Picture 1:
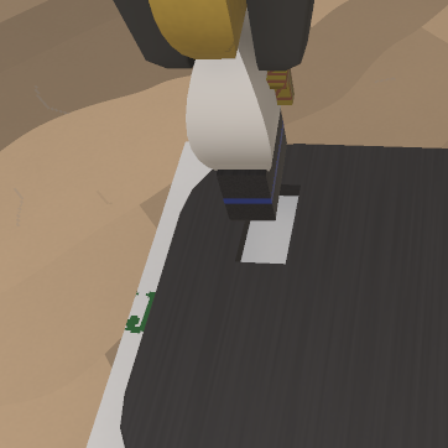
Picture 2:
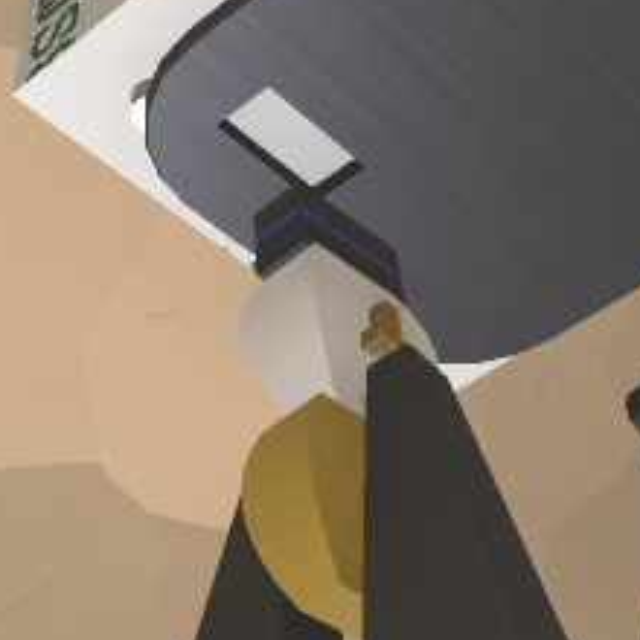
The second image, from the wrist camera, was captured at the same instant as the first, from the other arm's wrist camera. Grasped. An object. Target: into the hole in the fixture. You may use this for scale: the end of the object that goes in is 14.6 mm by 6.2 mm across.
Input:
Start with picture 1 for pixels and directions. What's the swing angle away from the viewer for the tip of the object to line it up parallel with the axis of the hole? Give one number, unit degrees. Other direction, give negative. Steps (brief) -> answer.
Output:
If it were straight, the object would be seen about 46° from end-on
It's seen about 46° from end-on
Its rear end leans 46 - 46 = 0°
=> 0
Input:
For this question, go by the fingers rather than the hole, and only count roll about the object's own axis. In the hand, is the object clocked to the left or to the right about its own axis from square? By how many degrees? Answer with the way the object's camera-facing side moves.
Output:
right, 3°
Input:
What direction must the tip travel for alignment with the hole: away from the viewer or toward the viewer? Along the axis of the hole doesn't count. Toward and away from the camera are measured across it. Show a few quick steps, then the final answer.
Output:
Picture 1: tip at (260, 183), hole at (269, 222)
Picture 2: tip at (325, 229), hole at (292, 147)
Let g be the gap along the axis, d the offset away from picture 1's camera, and s the offset to the right in picture 1
s ≈ 0.0 mm
In picture 1 it looks 5.4 mm out along the axis: 0.68 g + 0.73 d = 5.4
In picture 2 it looks 8.7 mm out along the axis: 0.66 g - 0.41 d - 0.62 s = 8.7
Solving: g = 11.3 mm, d = -3.1 mm
=> away
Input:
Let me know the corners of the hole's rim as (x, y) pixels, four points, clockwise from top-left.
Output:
(253, 183), (300, 185), (285, 263), (234, 261)
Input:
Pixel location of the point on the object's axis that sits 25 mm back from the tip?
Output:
(222, 21)
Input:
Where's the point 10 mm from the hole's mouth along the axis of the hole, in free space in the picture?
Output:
(257, 174)
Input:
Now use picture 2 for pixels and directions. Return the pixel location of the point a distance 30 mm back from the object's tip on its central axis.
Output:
(356, 489)
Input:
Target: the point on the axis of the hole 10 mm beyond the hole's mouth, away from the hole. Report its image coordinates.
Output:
(298, 212)
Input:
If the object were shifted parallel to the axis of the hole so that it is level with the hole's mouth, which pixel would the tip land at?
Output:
(316, 156)
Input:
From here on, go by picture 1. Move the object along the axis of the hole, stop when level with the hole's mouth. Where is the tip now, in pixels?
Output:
(272, 236)
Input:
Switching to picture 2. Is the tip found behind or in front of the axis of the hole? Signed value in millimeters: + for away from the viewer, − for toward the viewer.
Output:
1.7
